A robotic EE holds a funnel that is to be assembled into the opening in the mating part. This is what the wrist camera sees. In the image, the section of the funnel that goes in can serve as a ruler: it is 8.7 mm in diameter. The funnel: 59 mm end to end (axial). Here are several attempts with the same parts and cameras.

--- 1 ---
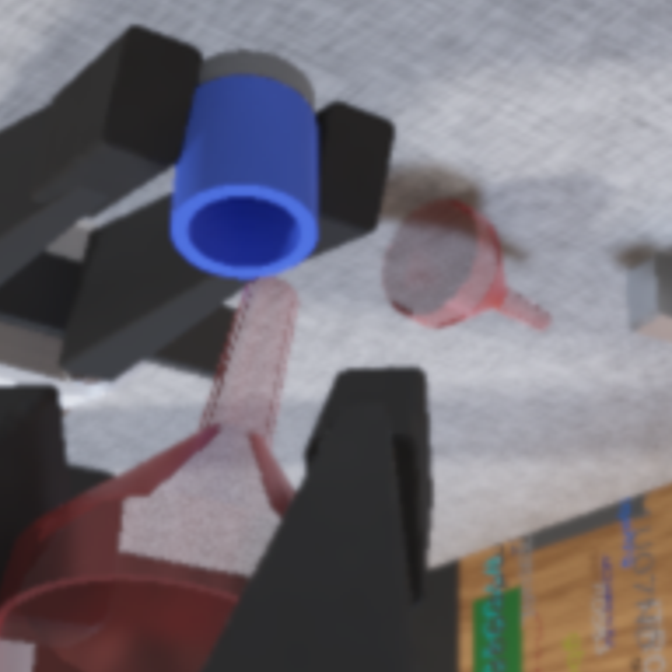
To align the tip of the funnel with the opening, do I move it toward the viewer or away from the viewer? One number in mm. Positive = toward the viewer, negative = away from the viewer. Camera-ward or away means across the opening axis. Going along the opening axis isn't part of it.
-1

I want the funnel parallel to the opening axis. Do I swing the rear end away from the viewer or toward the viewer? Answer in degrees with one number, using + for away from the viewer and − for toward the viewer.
9

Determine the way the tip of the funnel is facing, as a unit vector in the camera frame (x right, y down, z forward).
[0.08, -0.71, 0.70]

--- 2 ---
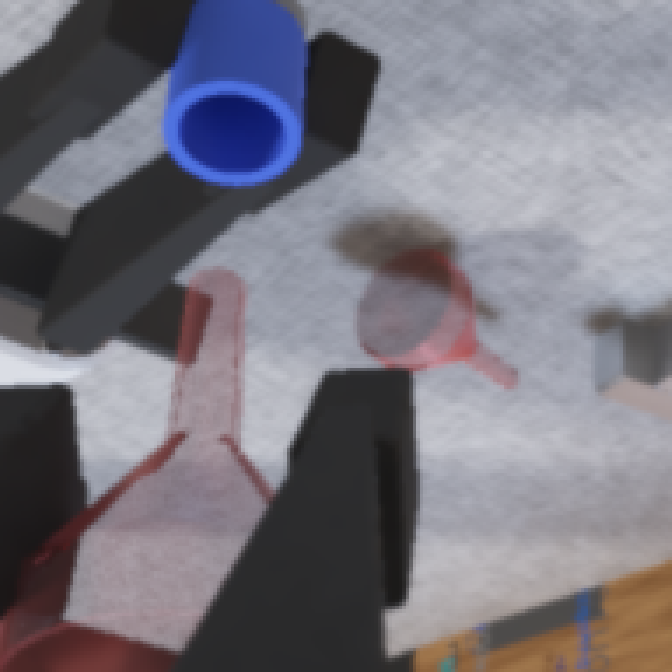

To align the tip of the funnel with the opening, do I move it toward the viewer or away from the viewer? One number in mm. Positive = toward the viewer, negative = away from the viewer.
0

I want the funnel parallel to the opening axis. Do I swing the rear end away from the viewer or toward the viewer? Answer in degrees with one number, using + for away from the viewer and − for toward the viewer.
0

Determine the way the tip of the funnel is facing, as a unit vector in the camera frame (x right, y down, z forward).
[-0.04, -0.77, 0.64]

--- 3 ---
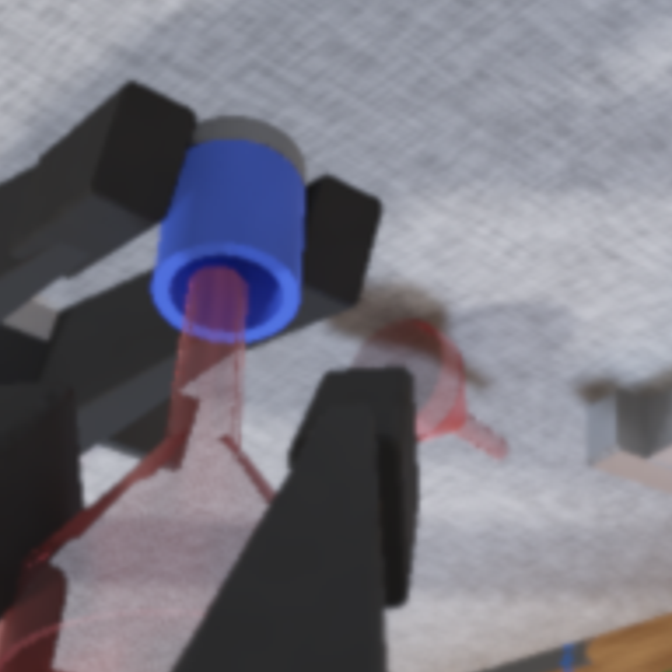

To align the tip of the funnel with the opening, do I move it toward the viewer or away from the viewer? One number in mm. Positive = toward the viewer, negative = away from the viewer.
-5

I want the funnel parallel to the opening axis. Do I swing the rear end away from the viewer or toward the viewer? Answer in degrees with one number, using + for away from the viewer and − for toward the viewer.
0

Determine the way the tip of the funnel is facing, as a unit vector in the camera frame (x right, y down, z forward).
[-0.04, -0.77, 0.64]

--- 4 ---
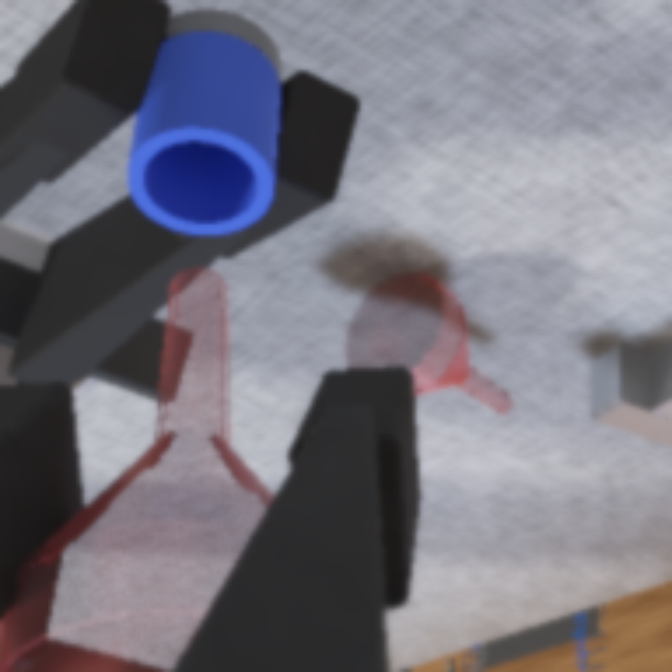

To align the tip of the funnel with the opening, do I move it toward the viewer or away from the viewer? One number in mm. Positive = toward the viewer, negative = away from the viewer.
4

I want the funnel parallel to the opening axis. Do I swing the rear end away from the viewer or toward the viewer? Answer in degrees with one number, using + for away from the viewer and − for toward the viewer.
1

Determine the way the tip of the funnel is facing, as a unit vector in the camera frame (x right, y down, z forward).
[-0.08, -0.76, 0.64]

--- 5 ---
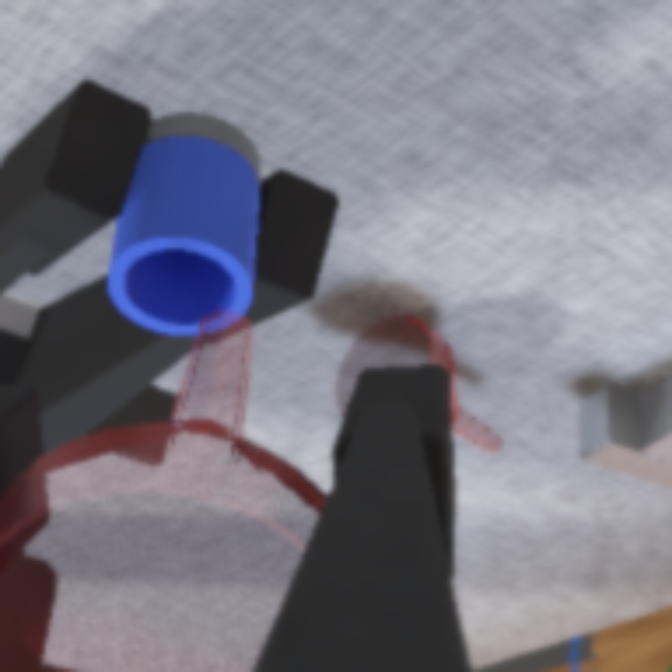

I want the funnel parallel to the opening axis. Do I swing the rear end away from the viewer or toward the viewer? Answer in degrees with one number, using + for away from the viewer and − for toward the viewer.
17

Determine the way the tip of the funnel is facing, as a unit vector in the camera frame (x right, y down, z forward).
[-0.03, -0.54, 0.84]

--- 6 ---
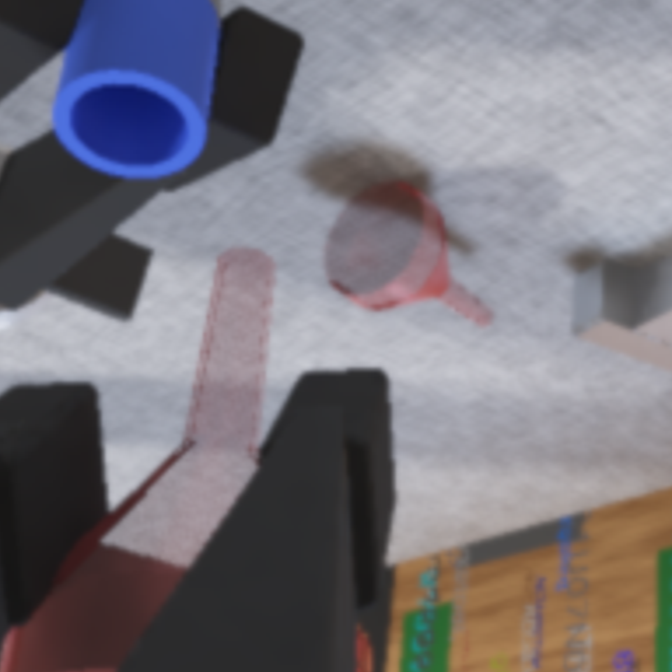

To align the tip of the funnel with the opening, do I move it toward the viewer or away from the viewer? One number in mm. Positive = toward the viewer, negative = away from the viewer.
4

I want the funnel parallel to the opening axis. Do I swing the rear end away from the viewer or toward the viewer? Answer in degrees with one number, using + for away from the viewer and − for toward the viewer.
-6

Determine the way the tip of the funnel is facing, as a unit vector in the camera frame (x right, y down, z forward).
[0.05, -0.87, 0.49]

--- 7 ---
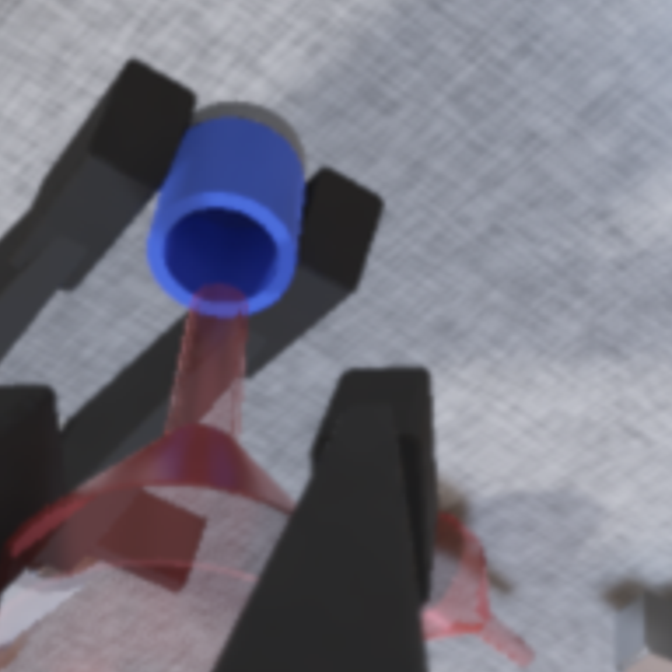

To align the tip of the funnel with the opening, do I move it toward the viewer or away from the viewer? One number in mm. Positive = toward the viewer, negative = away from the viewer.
5

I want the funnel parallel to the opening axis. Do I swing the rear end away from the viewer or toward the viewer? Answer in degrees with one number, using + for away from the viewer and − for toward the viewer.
-5

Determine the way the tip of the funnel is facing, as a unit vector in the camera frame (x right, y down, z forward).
[-0.04, -0.68, 0.73]

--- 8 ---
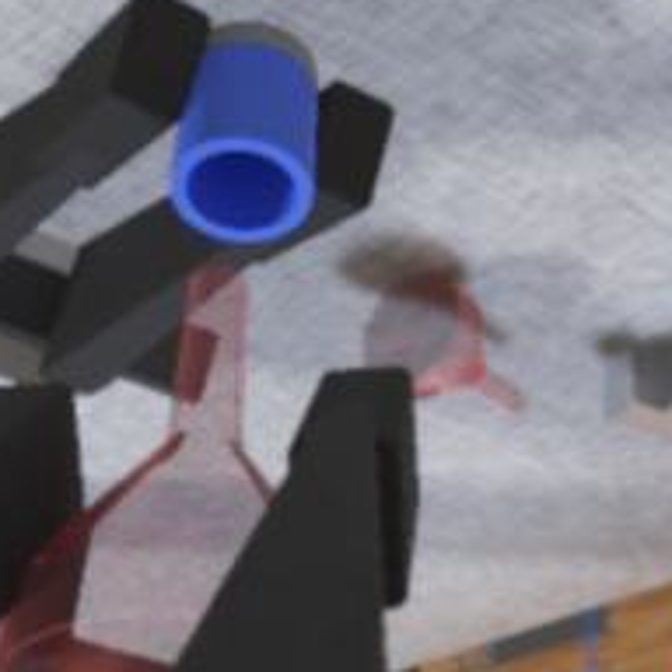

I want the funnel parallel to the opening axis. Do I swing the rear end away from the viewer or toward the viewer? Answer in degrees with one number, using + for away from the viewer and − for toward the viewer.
0

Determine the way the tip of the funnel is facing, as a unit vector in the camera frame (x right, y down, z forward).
[-0.03, -0.77, 0.64]
